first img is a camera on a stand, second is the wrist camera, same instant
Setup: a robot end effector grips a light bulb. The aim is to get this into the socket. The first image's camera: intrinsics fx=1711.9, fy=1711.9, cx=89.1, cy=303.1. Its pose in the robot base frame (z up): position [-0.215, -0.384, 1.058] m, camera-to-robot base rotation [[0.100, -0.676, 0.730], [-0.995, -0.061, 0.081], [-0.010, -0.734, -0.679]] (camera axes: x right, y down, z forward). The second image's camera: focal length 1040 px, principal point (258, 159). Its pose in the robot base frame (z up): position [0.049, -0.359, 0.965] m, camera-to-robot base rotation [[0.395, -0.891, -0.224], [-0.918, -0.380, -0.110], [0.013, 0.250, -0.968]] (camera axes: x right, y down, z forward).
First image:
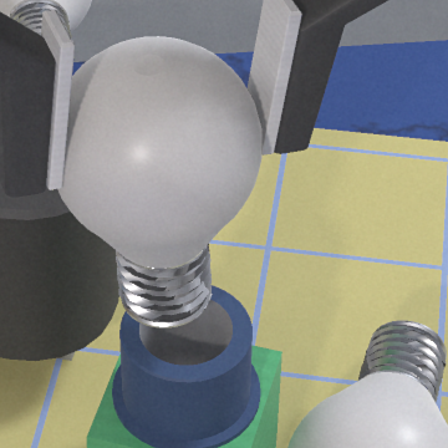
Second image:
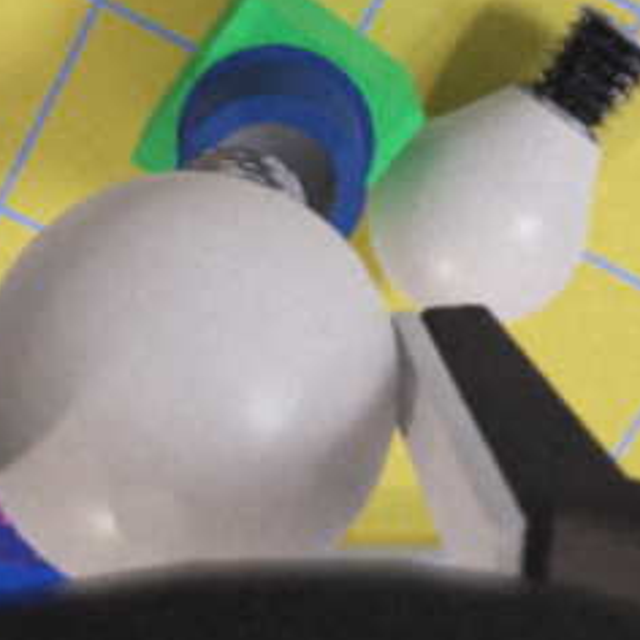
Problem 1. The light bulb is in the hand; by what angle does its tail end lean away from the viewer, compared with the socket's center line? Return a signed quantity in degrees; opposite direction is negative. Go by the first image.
-0.8

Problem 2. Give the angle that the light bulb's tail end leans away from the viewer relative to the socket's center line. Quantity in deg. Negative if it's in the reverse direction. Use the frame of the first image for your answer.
-0.8

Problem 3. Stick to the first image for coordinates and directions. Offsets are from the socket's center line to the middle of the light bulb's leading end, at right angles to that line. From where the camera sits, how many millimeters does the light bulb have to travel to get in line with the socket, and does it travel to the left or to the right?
3.6 mm, to the right
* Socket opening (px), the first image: (185, 329)
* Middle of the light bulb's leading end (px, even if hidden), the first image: (165, 295)
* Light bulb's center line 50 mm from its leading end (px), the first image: (150, 91)
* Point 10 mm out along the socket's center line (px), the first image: (185, 293)
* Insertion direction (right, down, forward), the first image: [0.04, 0.66, 0.75]
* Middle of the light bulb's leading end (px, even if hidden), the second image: (237, 209)
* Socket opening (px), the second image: (269, 188)
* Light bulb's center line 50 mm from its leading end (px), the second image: (162, 468)
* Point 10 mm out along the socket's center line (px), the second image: (266, 219)
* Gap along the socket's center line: 9.8 mm
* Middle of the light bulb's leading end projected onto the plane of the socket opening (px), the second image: (242, 180)
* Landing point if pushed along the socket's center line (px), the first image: (166, 330)

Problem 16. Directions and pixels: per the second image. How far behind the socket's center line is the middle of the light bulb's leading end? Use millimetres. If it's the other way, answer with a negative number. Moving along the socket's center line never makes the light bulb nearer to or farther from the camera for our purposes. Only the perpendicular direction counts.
-0.5
